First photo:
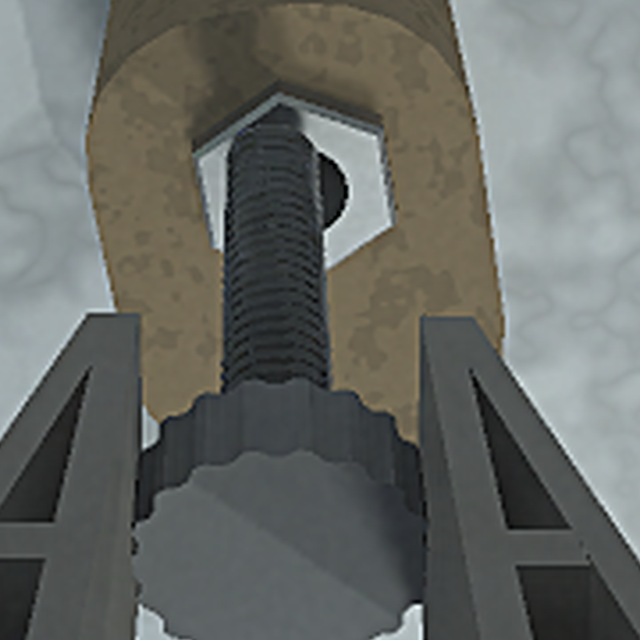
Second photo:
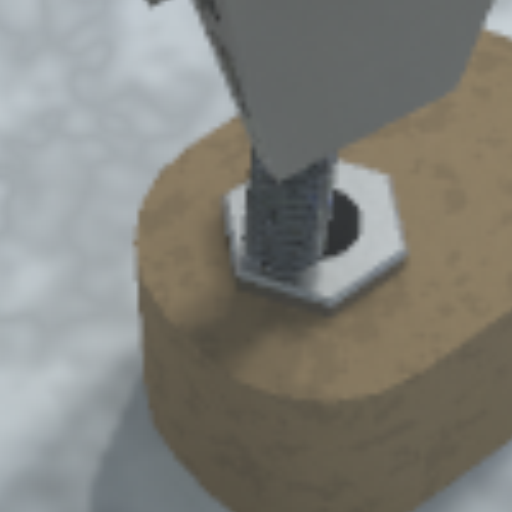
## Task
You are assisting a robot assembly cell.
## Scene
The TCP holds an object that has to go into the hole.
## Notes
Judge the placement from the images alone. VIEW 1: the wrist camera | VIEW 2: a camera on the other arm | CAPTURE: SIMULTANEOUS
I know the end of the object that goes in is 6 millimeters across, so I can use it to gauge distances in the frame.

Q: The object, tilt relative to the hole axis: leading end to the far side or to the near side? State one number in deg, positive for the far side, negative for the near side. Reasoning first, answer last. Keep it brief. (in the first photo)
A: Leading end at (271, 160)
20 mm back along its center line: (277, 421)
If it were straight, that would be at (273, 389)
The difference has a component of 33.0 px to the far side
At about 16.21 px/mm, that's 33.0 / 16.21 = 2.0 mm
Its back end leans asin(2.0 / 20) = 6° that way, so its leading end points to the near side
So: -6
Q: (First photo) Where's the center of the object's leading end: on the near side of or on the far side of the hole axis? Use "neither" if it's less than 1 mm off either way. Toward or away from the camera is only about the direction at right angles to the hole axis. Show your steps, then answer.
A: The first photo: leading end at (271, 160), hole at (295, 192)
The second photo: leading end at (283, 243), hole at (314, 221)
Let g be the gap along the axis, d the offset away from the first photo's camera, and s the offset to the right in the first photo
s ≈ -1.5 mm
In the first photo it looks -2.0 mm out along the axis: 0.57 g + 0.82 d + 0.01 s = -2.0
In the second photo it looks -2.2 mm across the axis (right is positive): 0.85 d - 0.53 s = -2.2
Solving: g = 1.6 mm, d = -3.5 mm
So: Near side
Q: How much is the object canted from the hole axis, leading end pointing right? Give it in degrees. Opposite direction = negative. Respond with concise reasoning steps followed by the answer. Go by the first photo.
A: Leading end at (271, 160)
20 mm back along its center line: (277, 421)
If it were straight, that would be at (273, 389)
The difference has a component of 3.9 px right
At about 19.54 px/mm, that's 3.9 / 19.54 = 0.2 mm
Its back end leans asin(0.2 / 20) = 1° that way, so its leading end points left
So: -1
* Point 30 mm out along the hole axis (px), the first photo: (306, 581)
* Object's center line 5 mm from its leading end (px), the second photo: (288, 197)
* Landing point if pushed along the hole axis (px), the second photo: (283, 256)
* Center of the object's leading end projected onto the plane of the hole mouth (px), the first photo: (271, 145)
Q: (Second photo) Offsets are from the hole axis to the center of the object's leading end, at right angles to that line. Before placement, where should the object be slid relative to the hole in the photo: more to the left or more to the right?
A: It should be slid more to the right.
